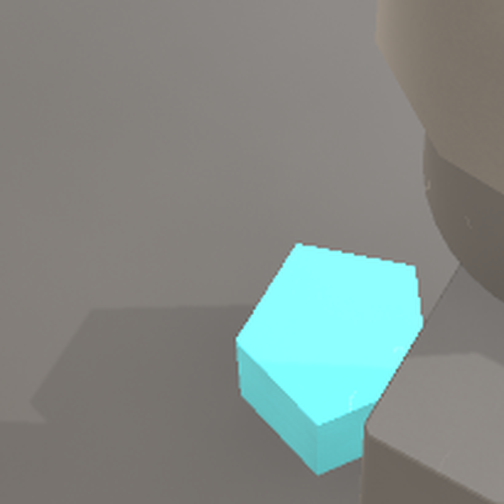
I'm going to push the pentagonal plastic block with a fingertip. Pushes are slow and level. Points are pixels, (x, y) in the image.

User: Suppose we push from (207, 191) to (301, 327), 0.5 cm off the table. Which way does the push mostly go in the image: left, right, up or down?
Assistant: down

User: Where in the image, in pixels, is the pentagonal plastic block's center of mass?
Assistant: (338, 358)

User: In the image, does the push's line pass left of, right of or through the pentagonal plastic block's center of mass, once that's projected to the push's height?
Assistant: Through it

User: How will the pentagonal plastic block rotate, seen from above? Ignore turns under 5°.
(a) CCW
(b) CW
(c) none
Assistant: c
